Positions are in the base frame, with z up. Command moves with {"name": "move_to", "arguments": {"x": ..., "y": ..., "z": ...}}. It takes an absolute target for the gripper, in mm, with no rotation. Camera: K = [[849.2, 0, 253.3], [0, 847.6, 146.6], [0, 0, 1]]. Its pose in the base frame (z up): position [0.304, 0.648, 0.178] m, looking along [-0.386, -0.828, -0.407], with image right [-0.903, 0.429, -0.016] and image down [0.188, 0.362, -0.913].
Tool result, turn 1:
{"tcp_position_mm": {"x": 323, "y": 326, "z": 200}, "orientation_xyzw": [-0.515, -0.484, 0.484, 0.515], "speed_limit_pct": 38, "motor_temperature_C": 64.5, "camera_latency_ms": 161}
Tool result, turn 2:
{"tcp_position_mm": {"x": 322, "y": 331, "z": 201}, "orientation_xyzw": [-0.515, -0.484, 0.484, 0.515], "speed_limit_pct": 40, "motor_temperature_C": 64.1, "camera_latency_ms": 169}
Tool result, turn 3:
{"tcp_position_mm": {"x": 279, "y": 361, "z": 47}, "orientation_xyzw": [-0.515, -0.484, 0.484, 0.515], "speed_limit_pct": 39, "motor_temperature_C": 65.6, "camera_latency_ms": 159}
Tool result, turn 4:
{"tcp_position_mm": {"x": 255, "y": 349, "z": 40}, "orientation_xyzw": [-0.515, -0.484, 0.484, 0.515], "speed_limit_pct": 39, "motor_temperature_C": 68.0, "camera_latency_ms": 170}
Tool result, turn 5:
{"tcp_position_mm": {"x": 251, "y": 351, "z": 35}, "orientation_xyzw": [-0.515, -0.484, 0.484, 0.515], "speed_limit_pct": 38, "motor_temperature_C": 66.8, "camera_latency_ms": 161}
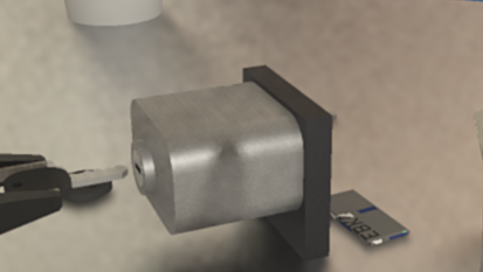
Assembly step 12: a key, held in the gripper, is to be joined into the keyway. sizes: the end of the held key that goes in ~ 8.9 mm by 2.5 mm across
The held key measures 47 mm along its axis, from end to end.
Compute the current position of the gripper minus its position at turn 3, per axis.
{"x": -28, "y": -10, "z": -12}

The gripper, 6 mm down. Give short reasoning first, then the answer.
Now at {"x": 251, "y": 351, "z": 35}
Move by {"x": 0, "y": 0, "z": -6}
x: 251 + 0 = 251
y: 351 + 0 = 351
z: 35 - 6 = 29
Final answer: {"name": "move_to", "arguments": {"x": 251, "y": 351, "z": 29}}

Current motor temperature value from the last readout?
66.8 C
